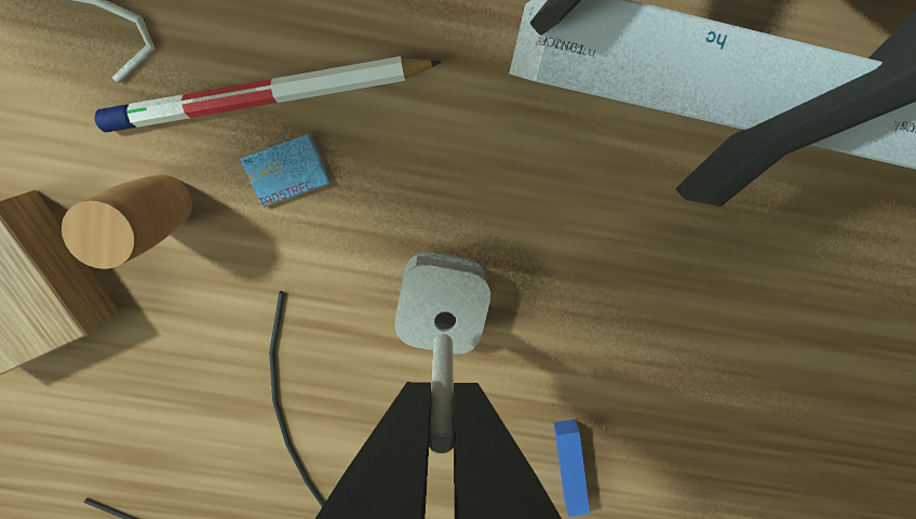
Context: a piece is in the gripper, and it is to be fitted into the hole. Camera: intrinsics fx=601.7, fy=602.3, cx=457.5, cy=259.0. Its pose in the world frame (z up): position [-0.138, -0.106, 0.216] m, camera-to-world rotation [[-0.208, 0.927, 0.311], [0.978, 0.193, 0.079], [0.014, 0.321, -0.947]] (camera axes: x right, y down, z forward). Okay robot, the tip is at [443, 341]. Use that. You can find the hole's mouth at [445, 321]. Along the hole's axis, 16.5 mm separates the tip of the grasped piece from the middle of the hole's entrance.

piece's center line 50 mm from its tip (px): [441, 428]
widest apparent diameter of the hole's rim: 21 px
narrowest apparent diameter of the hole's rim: 19 px
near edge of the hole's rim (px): [445, 312]
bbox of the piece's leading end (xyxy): [436, 335, 450, 348]
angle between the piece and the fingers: 7°
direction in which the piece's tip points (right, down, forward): [-0.01, -0.32, 0.95]
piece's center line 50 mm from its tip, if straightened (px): [441, 428]
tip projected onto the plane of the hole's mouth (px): [443, 321]

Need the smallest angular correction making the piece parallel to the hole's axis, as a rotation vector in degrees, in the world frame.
[0, 0, 0]

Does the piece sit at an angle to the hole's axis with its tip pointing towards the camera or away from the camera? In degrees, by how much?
0°

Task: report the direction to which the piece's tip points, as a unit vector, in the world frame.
[0.00, 0.00, -1.00]

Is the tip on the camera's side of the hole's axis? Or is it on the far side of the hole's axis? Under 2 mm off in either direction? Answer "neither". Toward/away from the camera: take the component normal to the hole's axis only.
neither
